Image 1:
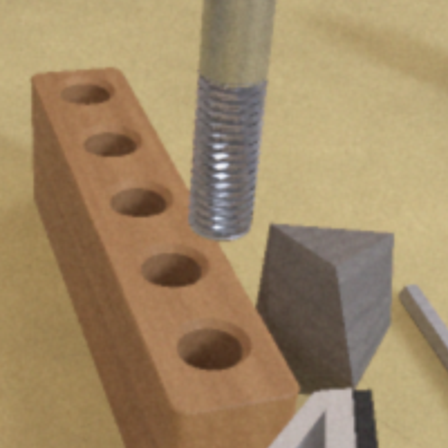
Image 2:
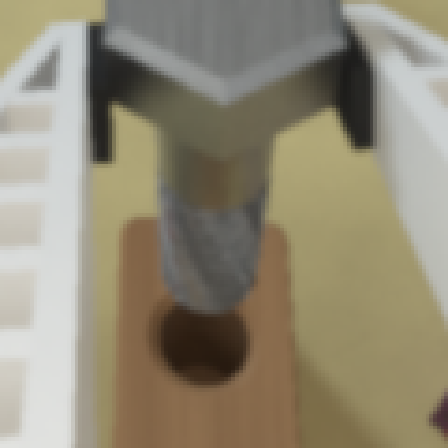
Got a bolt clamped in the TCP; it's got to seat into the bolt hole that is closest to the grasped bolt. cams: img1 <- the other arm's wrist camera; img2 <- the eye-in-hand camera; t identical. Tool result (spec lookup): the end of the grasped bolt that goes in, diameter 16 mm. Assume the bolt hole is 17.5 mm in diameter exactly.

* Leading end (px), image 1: (219, 224)
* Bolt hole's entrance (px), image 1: (210, 343)
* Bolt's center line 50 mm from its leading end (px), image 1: (236, 31)
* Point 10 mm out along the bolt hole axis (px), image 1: (213, 313)
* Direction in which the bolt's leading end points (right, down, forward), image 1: [-0.08, 0.80, 0.60]
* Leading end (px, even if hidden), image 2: (208, 267)
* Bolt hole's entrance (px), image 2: (204, 336)
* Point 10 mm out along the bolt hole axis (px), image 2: (204, 318)
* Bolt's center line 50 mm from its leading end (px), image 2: (215, 126)
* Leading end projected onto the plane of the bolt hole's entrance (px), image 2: (205, 339)
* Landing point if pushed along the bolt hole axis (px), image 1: (209, 342)
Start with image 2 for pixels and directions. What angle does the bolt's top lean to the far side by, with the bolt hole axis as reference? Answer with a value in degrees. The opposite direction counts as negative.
0
